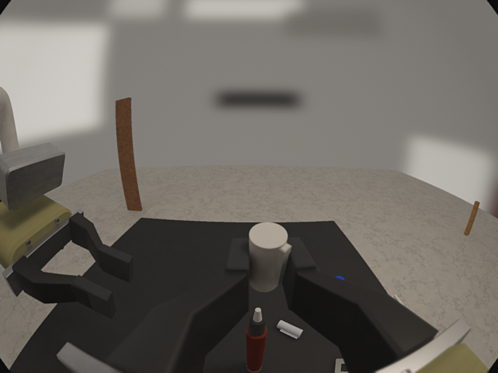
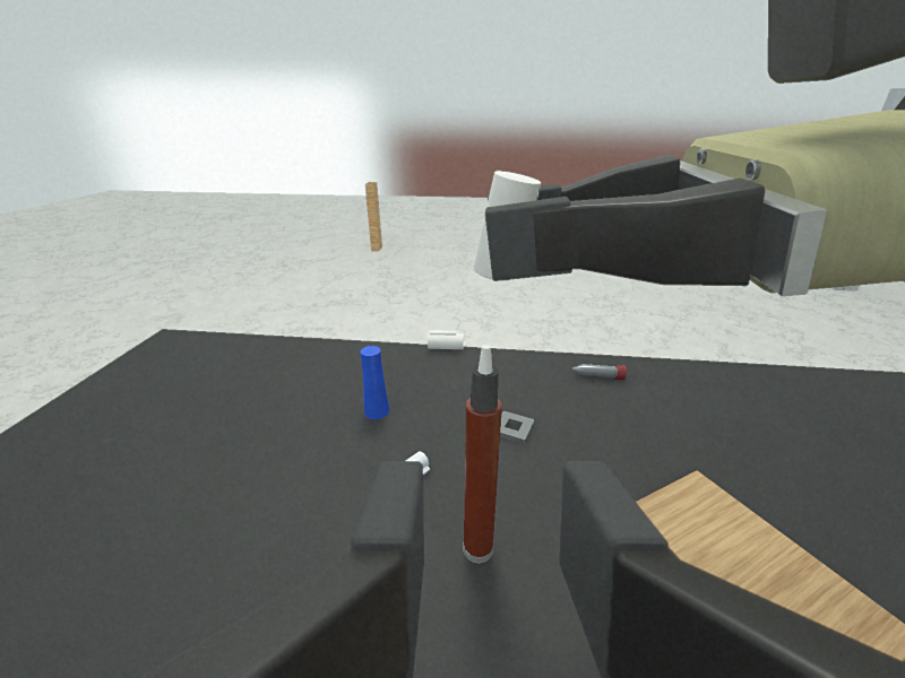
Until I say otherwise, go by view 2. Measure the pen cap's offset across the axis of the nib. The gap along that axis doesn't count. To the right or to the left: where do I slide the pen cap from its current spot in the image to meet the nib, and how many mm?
To the left, 1 mm
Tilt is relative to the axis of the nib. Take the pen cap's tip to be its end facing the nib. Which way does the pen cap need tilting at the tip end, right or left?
Right
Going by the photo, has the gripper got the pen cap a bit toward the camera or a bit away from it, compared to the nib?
A bit away from the camera, 2 mm.
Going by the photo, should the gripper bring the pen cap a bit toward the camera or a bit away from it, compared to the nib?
A bit toward the camera, 2 mm.
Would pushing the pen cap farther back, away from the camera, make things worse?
Yes
